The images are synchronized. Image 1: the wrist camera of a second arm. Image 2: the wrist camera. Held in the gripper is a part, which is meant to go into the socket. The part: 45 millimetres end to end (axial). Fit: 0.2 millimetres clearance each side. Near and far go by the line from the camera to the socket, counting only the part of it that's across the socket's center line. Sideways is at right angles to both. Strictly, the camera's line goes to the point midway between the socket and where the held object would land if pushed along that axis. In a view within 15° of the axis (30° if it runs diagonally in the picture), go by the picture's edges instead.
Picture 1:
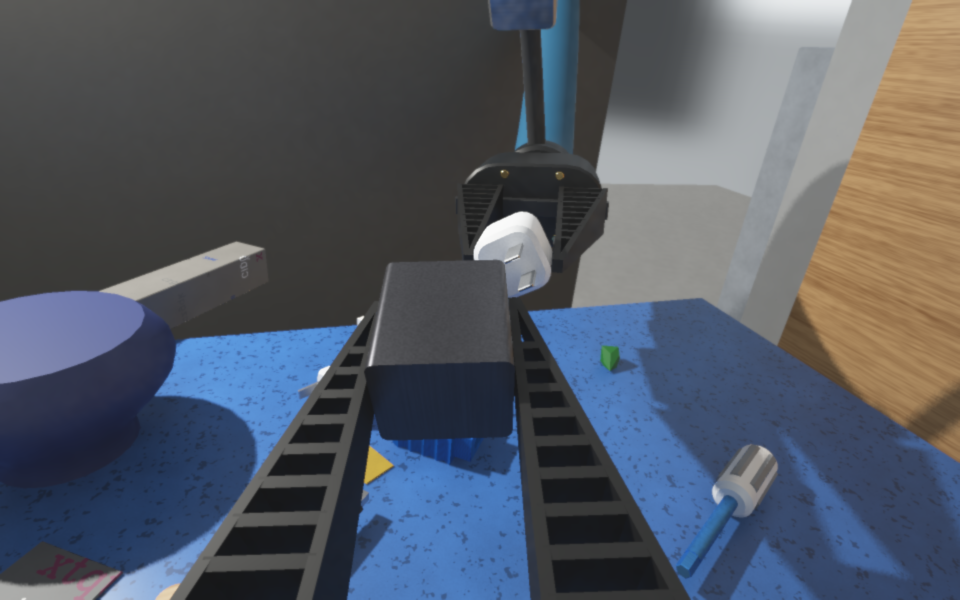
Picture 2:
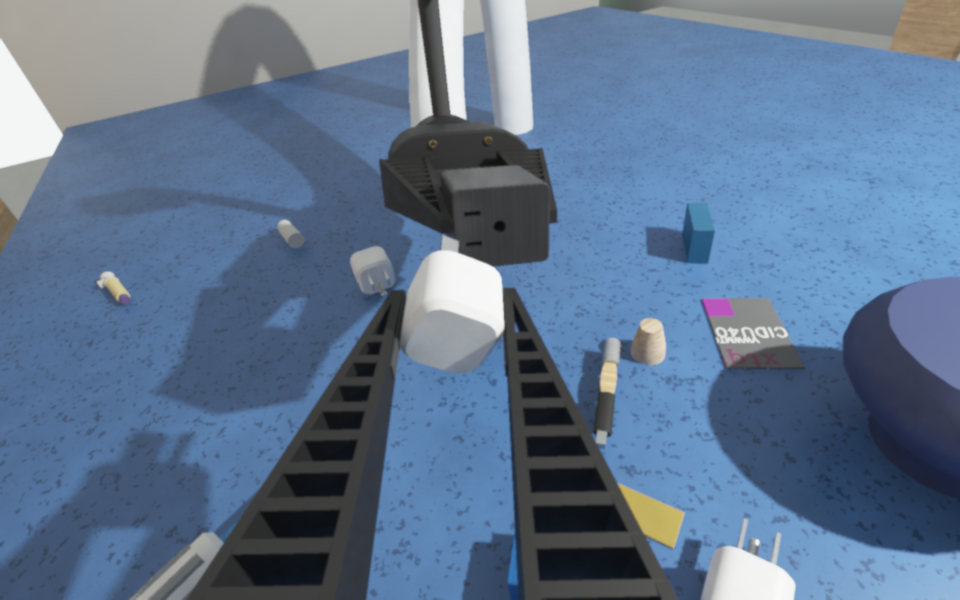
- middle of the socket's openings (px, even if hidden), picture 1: [468, 297]
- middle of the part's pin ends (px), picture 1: [506, 279]
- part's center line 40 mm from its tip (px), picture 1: [516, 248]
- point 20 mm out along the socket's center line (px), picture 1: [468, 264]
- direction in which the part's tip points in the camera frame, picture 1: [-0.15, 0.37, -0.92]
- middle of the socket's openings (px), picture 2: [485, 228]
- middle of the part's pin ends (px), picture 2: [455, 256]
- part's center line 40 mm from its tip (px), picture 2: [451, 331]
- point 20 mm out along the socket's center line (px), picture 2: [495, 242]
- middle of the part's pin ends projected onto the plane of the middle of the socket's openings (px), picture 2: [450, 243]
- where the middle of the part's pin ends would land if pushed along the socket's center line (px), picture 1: [509, 307]

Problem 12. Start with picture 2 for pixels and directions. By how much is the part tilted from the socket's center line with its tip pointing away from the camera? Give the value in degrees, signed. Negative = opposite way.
-12

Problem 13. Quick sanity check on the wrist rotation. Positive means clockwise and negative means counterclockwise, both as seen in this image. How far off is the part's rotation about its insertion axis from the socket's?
27°

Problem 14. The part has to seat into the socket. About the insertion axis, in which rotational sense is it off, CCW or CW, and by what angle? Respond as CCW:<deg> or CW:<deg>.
CW:27

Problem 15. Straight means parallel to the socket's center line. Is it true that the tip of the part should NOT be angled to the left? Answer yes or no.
no

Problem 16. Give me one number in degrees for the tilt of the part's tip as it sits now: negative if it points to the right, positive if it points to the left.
-16°

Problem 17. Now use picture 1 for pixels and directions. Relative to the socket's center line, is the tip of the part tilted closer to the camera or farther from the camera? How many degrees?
closer, 18°

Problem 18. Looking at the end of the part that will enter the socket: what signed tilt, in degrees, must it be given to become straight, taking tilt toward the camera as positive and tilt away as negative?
-18°
